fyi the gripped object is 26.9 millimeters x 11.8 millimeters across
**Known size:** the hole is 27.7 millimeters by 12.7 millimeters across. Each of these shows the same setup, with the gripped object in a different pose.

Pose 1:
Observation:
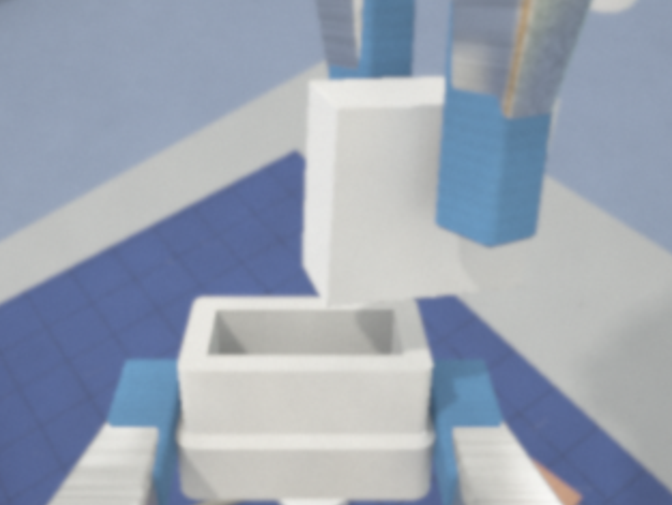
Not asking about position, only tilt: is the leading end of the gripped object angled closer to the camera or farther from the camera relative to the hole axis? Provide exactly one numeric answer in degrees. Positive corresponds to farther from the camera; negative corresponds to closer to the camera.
0

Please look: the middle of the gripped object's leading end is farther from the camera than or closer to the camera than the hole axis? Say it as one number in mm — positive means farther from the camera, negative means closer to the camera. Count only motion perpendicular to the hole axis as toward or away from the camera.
-2

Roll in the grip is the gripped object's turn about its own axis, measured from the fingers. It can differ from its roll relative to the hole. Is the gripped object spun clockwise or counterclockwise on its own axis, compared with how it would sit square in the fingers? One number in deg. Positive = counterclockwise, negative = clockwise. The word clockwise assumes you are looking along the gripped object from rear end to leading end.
-15

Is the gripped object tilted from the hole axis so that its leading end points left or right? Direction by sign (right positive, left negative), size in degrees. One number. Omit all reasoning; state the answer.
-2

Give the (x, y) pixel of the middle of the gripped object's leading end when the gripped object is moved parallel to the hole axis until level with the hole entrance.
(403, 343)

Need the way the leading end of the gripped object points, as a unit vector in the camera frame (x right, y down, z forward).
[-0.03, 0.85, 0.52]

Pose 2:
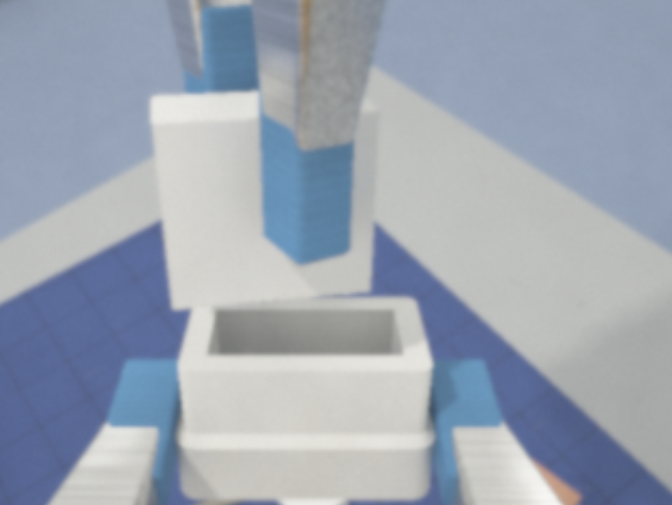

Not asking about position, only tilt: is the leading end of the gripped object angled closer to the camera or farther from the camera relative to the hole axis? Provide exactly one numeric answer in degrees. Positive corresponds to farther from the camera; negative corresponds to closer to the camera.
0

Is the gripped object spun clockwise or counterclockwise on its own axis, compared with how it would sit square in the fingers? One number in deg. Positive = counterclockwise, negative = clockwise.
-19

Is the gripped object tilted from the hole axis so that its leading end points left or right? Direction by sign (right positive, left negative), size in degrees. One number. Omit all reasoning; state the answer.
0

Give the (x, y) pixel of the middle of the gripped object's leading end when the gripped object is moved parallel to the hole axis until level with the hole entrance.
(269, 331)

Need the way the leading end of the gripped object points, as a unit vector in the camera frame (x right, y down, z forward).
[0.00, 0.85, 0.52]

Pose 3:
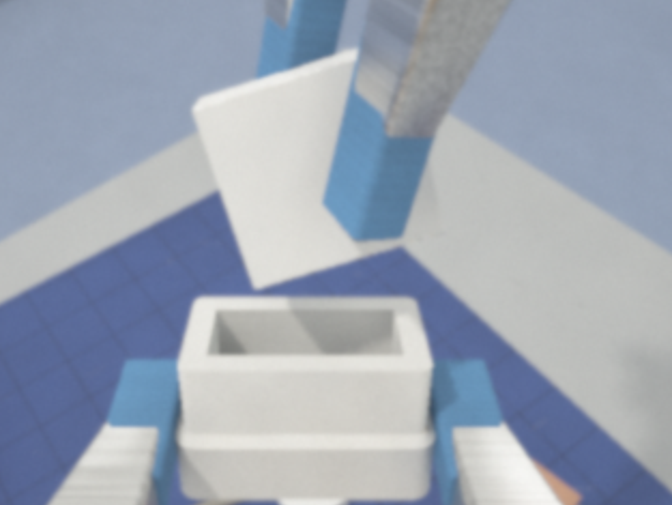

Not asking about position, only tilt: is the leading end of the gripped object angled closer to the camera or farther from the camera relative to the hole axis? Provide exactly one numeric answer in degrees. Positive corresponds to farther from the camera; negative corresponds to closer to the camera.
-7

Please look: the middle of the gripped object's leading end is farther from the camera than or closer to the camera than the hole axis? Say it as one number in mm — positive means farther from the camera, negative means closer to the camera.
3

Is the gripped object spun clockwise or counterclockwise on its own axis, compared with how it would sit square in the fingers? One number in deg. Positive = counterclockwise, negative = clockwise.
-17

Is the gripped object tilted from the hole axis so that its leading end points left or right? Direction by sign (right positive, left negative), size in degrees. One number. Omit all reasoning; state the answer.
17

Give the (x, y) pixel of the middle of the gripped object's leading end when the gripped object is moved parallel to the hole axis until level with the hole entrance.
(342, 319)

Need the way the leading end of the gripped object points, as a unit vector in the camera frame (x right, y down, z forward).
[0.28, 0.87, 0.39]

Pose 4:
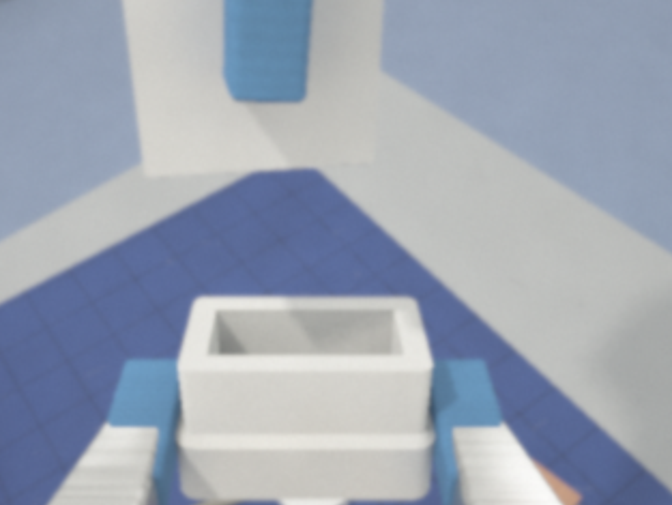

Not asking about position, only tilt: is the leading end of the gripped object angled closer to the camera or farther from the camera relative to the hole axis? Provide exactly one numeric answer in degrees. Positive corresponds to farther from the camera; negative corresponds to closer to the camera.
1

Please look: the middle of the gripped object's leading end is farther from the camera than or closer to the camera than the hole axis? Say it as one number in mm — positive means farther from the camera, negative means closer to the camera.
-3

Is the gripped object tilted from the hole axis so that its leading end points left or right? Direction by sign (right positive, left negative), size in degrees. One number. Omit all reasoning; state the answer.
0

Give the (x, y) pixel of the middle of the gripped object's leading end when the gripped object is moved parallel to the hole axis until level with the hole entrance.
(263, 344)

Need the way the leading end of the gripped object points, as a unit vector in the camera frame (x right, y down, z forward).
[0.00, 0.84, 0.54]

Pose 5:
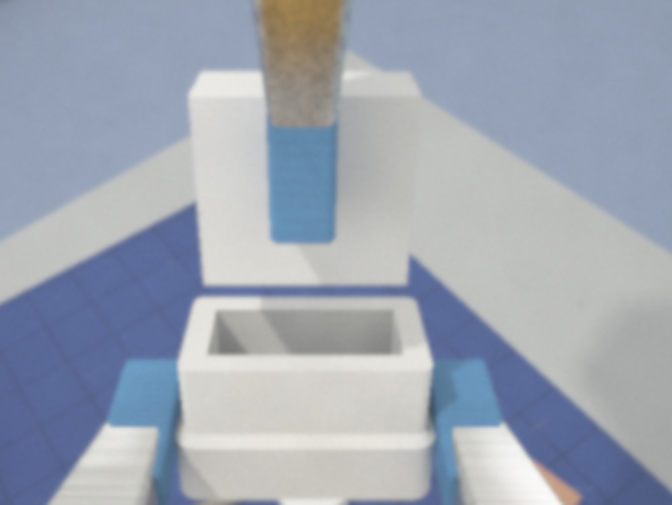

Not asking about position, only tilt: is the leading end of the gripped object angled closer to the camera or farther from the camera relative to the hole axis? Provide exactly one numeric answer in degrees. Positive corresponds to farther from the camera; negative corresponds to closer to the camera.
0

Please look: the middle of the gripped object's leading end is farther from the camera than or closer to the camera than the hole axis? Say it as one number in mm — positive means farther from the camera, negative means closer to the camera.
0

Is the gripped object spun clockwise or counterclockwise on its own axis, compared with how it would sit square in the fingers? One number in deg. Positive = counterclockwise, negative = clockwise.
0

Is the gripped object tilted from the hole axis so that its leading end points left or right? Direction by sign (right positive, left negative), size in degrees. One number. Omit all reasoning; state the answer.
0

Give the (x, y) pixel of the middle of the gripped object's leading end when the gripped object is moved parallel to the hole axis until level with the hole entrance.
(305, 331)

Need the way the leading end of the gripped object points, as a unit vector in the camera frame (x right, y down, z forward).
[0.00, 0.85, 0.52]

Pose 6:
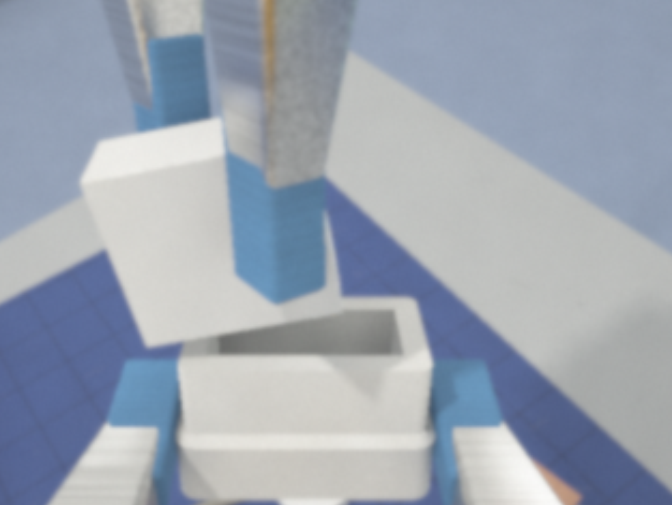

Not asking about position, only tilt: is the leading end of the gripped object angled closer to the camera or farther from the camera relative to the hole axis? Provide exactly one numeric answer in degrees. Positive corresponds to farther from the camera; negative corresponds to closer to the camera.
5

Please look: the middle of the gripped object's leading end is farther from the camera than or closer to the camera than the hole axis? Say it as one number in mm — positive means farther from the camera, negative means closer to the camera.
-2

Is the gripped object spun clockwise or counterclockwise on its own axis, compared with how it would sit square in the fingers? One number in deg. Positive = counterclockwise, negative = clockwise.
-31

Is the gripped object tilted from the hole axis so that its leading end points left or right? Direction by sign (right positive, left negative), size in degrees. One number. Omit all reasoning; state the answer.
11

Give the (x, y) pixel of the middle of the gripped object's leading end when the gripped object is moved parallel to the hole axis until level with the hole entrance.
(247, 340)

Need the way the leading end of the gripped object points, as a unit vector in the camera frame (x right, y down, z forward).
[0.19, 0.79, 0.59]
